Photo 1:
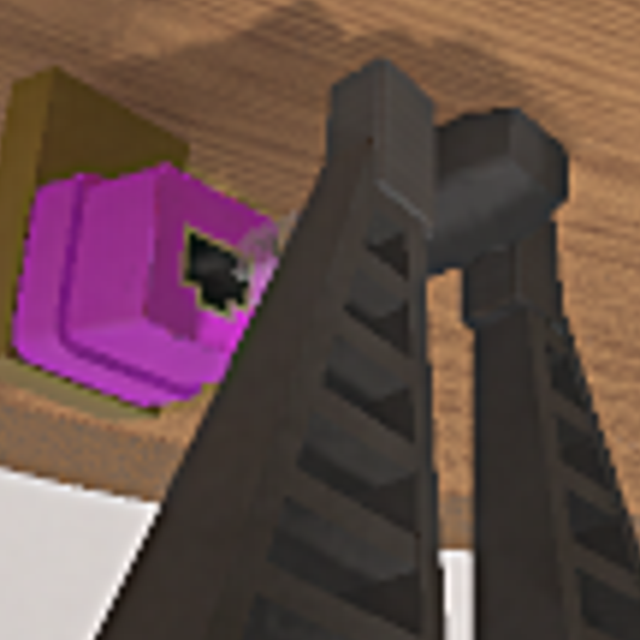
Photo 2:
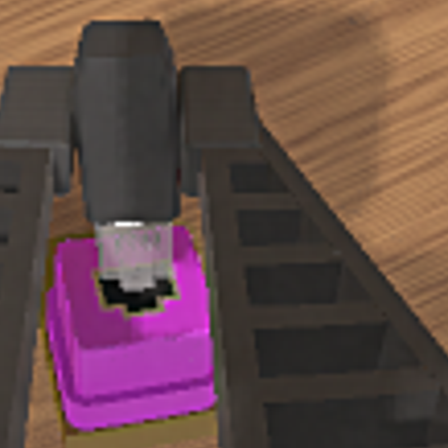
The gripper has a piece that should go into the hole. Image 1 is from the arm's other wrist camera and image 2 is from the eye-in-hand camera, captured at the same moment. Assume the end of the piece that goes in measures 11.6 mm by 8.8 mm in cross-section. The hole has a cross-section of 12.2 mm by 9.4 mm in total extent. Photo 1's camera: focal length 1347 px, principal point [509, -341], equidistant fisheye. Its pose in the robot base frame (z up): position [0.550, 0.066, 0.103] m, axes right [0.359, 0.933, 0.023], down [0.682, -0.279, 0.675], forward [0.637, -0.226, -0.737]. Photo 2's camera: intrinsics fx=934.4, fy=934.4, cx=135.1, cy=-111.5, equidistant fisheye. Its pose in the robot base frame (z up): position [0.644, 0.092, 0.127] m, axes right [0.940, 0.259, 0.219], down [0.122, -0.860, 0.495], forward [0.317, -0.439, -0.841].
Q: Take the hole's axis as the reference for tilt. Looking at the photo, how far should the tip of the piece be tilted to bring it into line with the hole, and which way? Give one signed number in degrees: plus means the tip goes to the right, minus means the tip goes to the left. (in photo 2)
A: -6°

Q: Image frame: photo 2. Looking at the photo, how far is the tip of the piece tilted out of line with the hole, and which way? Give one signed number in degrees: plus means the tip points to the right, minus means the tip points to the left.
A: 6°

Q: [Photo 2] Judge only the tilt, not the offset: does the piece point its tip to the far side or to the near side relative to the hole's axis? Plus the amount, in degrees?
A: 5 deg to the near side

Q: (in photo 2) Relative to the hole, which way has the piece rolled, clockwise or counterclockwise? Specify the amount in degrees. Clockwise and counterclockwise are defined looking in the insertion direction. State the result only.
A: 13 deg clockwise

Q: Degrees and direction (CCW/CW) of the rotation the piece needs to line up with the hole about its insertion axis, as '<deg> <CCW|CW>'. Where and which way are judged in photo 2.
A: 13 CCW

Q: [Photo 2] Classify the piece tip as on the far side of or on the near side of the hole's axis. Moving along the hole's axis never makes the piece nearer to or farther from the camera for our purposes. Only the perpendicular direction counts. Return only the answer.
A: Near side

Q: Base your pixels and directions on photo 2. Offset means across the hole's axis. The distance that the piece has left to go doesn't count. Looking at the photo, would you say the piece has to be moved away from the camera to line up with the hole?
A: Yes

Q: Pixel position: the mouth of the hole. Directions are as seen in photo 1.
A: [217, 269]

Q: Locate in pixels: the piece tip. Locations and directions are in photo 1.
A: [269, 277]

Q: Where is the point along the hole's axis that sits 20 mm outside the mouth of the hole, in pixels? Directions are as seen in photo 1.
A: [327, 242]

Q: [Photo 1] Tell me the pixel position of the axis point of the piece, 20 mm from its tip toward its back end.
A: [380, 229]

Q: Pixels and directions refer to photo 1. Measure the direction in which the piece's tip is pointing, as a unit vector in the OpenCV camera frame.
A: [-0.78, 0.54, 0.32]

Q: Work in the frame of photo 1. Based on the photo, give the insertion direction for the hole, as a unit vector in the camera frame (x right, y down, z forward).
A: [-0.83, 0.42, 0.36]

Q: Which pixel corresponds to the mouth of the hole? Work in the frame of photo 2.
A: [135, 284]

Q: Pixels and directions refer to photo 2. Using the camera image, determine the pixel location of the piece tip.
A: [137, 264]

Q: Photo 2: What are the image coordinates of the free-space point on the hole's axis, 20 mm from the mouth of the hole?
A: [141, 212]

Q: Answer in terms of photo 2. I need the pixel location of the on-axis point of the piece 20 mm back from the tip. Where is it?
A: [131, 175]

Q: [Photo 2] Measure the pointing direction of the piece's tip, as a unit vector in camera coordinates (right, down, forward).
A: [0.05, 0.91, 0.42]

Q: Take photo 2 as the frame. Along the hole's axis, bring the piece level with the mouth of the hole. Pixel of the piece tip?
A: [134, 302]

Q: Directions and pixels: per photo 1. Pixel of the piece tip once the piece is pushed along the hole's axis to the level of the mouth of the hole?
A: [210, 291]
